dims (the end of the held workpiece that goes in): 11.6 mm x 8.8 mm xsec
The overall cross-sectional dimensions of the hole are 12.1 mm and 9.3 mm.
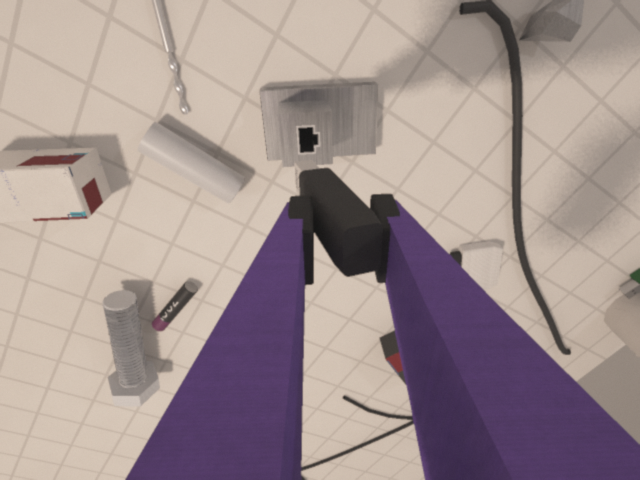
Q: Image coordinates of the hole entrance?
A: (306, 140)
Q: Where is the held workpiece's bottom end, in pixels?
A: (303, 175)
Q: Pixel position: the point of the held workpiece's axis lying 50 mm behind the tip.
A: (354, 240)
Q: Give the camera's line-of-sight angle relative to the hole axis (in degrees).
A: 16.3°
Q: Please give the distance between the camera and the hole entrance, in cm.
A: 18.3 cm
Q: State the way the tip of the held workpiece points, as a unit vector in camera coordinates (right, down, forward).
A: [-0.31, -0.47, 0.82]
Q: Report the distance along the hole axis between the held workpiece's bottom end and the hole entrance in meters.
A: 0.0455 m
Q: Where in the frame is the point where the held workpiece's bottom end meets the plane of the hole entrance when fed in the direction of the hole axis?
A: (300, 140)
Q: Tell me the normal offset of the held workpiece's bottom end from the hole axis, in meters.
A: 0.0030 m
